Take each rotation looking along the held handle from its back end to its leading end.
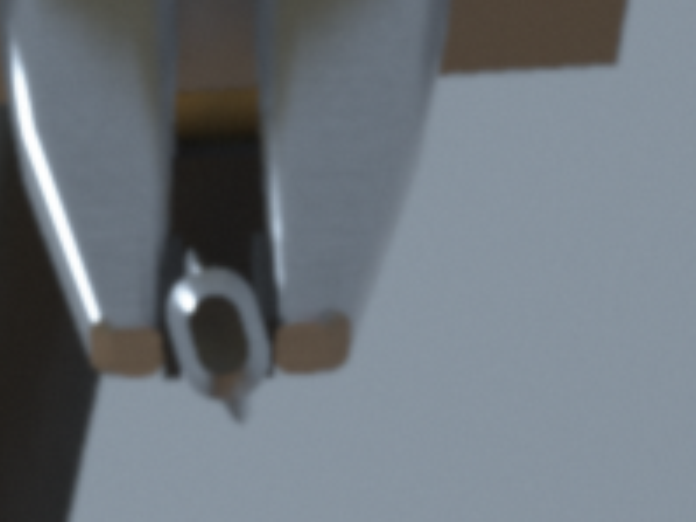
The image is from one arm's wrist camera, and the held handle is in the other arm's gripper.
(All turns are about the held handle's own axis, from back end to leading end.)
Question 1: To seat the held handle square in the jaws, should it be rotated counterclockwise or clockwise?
Counterclockwise
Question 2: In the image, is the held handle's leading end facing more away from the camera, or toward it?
Toward
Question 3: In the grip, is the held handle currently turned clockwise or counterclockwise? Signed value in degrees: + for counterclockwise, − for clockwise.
-16
